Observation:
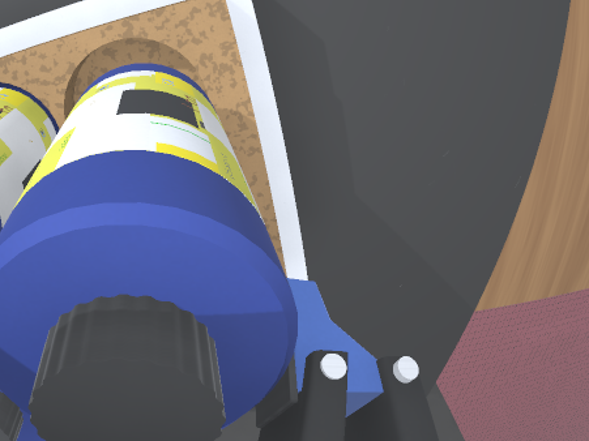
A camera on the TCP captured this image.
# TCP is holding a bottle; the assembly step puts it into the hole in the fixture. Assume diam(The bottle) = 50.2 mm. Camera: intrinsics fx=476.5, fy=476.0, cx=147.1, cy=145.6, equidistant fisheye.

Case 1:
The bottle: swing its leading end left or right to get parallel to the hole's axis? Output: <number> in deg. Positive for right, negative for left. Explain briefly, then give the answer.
Leading end at (144, 135)
50 mm back along its center line: (140, 202)
If it were straight, that would be at (127, 199)
The difference has a component of 12.7 px right
At about 4.19 px/mm, that's 12.7 / 4.19 = 3.0 mm
Its back end leans asin(3.0 / 50) = 3° that way, so its leading end points left
Answer: 3

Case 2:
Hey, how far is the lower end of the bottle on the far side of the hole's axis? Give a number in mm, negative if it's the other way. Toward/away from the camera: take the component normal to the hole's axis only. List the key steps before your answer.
Leading end at (144, 135), hole at (135, 111)
Gap along the axis ≈ 22.0 mm
Pushed straight in, it lands at (149, 117)
Its miss has a component of 2.3 px farther from the camera
Scale that way ≈ 2.53 px/mm
Offset = 2.3 / 2.53 = 0.9 mm
Answer: 0.9

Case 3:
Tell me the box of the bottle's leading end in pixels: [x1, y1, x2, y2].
[76, 68, 212, 196]

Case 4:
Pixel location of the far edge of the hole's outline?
(115, 175)

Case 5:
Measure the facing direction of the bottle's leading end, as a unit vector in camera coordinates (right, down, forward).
[0.01, -0.34, 0.94]

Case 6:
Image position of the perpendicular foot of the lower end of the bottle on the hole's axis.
(129, 127)
